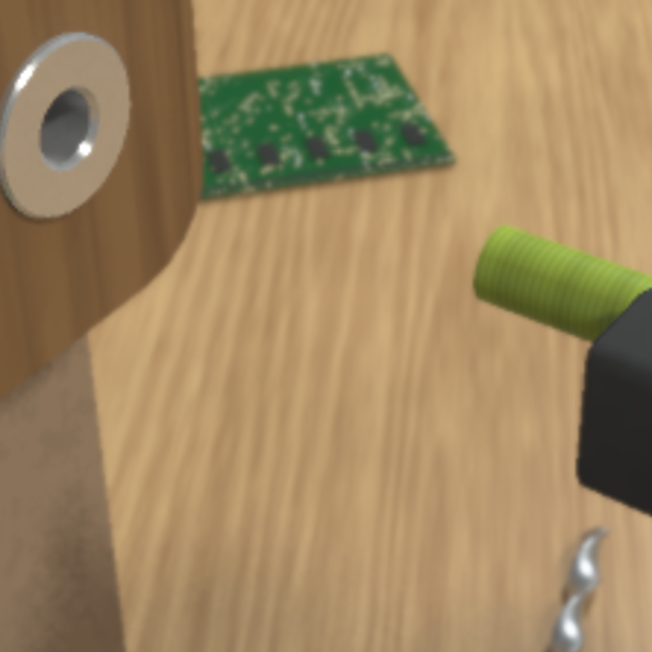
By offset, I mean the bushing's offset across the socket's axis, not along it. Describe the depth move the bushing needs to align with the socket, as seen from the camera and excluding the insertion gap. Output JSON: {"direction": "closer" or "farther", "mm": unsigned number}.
{"direction": "closer", "mm": 1.3}
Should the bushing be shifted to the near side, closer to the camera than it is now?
Yes
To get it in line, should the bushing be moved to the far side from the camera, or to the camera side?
To the camera side, 1.3 mm.
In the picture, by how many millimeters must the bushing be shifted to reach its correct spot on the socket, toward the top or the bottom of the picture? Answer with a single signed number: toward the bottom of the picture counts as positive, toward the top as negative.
+1.1 mm
